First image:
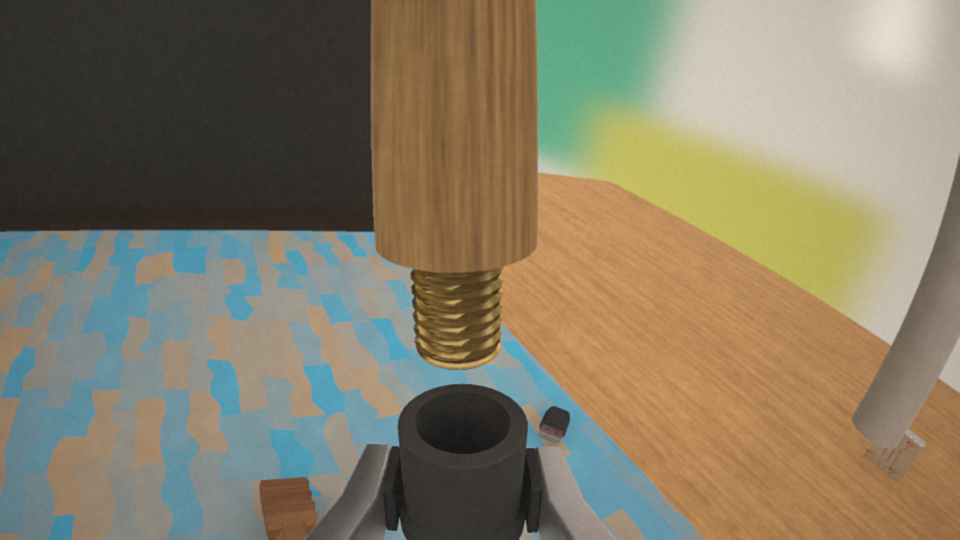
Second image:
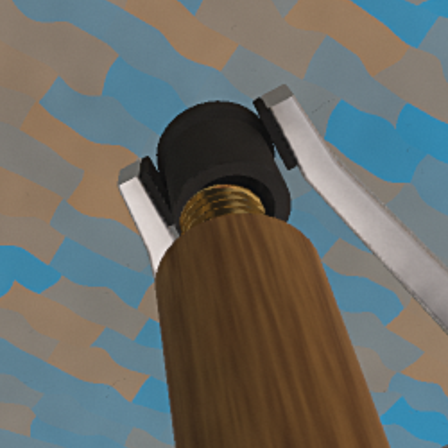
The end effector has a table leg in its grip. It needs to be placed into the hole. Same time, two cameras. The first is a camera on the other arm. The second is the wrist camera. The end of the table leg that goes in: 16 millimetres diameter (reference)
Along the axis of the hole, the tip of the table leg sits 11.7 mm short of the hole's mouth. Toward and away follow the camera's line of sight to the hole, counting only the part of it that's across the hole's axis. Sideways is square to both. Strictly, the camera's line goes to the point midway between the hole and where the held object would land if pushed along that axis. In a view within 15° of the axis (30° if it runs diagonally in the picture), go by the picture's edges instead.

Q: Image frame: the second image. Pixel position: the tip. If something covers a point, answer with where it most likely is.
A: [221, 218]
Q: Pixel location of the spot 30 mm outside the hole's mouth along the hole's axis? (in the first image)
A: [464, 271]
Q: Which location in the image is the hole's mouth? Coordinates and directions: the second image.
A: [231, 212]
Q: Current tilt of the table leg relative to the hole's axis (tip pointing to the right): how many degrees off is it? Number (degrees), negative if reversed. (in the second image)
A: 1
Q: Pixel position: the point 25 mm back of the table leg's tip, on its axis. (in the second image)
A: [240, 298]
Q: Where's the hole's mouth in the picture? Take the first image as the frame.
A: [462, 421]
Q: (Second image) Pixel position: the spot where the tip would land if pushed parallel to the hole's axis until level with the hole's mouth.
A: [212, 189]
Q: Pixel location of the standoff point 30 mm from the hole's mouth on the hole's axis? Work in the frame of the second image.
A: [260, 300]
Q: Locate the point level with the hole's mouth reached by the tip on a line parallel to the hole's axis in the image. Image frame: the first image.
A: [458, 398]
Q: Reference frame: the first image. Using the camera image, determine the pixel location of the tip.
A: [458, 347]
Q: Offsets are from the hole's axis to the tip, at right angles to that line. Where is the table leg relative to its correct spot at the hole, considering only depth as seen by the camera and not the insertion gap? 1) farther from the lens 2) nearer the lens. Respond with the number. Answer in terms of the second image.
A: 2
